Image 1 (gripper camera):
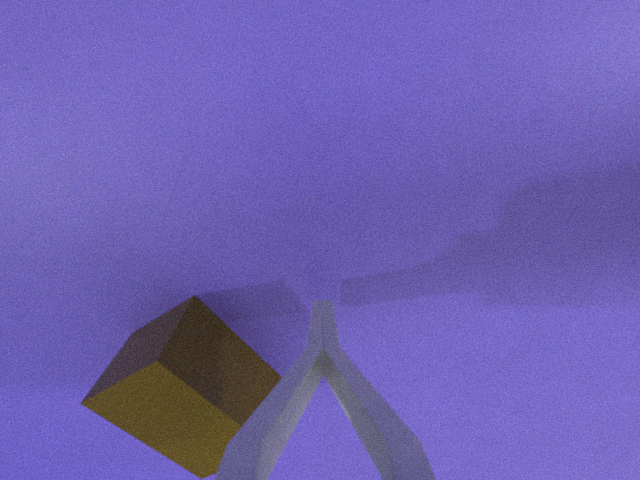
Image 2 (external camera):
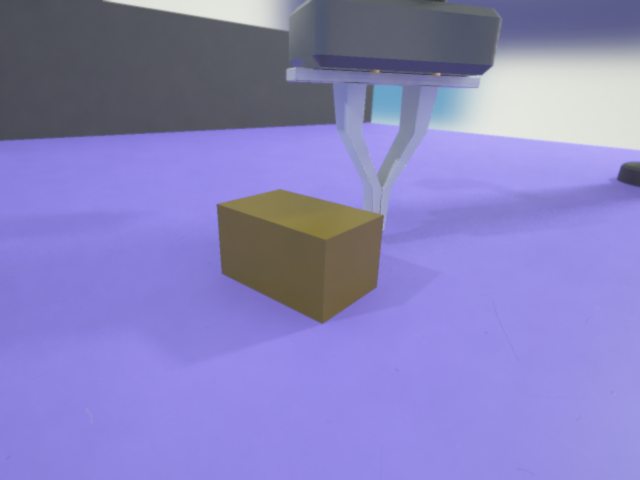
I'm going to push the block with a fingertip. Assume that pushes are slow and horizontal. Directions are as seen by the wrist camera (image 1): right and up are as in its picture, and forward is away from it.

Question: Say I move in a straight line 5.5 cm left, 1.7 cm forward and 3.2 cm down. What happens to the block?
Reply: It slides along with almost no turn.

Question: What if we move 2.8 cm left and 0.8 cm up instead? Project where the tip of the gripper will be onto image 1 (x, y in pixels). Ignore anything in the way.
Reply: (257, 294)
